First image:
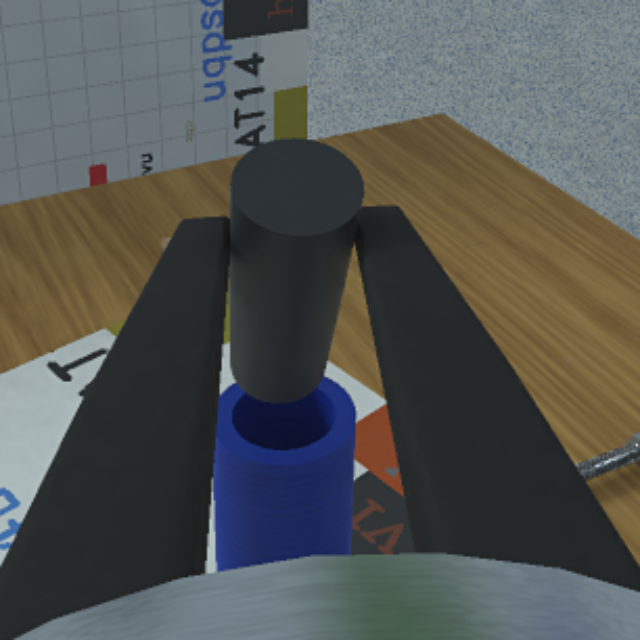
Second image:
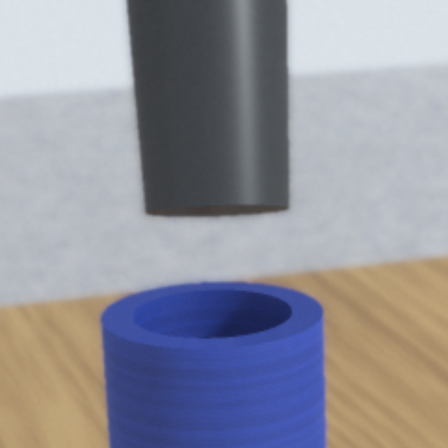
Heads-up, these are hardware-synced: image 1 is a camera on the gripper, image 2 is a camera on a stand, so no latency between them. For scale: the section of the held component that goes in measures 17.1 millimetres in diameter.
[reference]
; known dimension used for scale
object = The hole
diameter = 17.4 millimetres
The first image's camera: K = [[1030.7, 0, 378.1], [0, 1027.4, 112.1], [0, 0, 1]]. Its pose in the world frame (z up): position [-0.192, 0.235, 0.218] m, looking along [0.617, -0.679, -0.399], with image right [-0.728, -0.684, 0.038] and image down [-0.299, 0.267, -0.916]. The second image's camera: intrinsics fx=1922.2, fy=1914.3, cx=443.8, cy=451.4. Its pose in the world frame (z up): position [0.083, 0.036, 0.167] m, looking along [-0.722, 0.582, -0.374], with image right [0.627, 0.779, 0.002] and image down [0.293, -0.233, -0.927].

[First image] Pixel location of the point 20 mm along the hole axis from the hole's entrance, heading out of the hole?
[284, 314]

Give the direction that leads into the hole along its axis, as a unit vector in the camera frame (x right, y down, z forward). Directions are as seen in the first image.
[-0.04, 0.92, 0.40]

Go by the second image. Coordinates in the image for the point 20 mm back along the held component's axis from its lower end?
[208, 24]

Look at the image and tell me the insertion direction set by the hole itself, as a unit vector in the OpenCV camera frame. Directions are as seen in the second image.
[0.00, 0.93, 0.37]

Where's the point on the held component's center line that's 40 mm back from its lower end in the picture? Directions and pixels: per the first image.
[296, 194]

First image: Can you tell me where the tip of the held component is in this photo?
[278, 361]

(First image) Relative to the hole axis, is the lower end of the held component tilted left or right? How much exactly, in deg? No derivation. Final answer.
Left, 4°

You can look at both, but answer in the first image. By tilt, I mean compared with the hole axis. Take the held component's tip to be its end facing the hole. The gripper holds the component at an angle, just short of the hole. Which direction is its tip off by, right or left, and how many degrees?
Left, 4 degrees

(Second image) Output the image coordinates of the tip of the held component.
[217, 211]

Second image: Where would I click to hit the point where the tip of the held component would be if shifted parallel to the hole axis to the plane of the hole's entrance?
[222, 311]

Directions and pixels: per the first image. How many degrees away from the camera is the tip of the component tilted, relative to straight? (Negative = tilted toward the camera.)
19°

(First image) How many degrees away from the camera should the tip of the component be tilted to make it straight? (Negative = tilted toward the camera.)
-19°

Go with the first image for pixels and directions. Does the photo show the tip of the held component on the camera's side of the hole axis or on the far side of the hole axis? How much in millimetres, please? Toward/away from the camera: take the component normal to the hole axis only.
Camera's side, 1 mm

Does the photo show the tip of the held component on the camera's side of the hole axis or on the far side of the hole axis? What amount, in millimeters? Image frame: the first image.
Camera's side, 1 mm

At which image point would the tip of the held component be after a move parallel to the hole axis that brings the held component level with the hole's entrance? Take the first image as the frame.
[278, 416]

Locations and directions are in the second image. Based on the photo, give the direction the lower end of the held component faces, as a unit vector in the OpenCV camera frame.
[0.05, 1.00, 0.05]

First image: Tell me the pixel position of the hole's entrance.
[284, 413]

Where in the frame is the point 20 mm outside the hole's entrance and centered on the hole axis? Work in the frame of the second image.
[204, 133]

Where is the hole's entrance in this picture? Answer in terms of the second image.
[212, 313]

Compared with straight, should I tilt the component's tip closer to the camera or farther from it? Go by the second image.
Farther from the camera.

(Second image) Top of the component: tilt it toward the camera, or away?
Toward

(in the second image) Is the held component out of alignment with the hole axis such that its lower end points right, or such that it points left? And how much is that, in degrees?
0°
